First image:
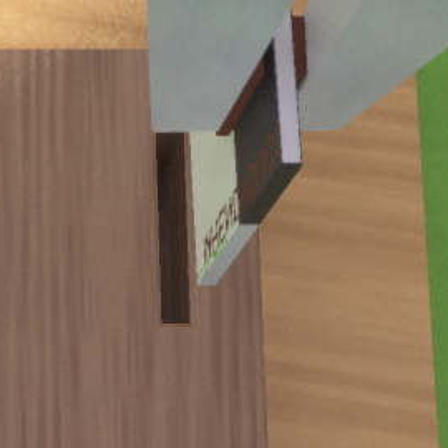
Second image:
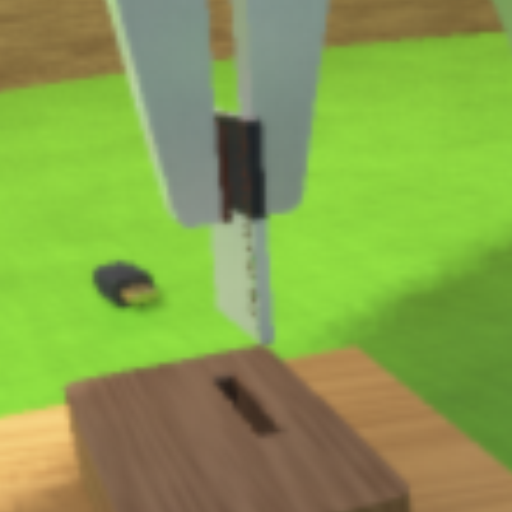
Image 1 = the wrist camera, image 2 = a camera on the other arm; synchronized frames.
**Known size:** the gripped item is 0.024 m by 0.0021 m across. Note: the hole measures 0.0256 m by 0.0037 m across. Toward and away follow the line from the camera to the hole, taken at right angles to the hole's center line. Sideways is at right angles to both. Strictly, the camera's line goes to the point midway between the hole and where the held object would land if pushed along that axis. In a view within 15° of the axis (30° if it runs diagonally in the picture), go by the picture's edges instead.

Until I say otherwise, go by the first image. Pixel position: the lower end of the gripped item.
(201, 189)

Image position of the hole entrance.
(173, 225)

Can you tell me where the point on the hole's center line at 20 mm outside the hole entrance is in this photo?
(206, 165)

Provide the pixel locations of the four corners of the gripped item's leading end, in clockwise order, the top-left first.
(187, 96), (204, 96), (215, 285), (197, 285)

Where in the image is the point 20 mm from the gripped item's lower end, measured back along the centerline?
(248, 107)

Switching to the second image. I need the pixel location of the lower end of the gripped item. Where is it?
(244, 325)

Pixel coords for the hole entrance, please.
(246, 402)

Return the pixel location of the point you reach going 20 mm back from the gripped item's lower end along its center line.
(235, 194)

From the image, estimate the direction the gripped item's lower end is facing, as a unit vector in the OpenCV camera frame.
[0.02, 0.95, 0.31]

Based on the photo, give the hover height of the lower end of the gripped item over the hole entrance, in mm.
12.5

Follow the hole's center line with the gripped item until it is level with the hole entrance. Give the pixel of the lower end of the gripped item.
(251, 400)

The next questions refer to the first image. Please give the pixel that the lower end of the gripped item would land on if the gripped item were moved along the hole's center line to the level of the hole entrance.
(180, 225)

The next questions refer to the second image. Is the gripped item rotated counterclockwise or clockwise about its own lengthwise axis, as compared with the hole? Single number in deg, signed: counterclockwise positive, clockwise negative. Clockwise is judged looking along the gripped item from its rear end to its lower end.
0

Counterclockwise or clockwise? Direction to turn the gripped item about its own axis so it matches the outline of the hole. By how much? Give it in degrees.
0°

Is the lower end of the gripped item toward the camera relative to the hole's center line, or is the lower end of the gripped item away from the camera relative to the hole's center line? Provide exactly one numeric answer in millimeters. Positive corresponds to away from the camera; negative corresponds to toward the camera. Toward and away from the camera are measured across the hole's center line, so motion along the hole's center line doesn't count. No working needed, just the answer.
0.3

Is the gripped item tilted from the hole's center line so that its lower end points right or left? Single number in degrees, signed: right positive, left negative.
-1

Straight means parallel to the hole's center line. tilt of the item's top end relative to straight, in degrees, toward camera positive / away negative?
-4°

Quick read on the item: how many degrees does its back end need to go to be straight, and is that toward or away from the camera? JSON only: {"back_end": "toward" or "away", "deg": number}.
{"back_end": "toward", "deg": 4}

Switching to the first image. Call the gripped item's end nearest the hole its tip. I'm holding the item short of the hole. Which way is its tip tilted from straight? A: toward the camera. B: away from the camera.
A

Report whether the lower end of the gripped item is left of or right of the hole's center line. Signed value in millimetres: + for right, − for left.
0.8

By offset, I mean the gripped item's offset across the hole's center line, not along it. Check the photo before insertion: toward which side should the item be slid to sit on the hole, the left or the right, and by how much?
The left, 0.8 mm
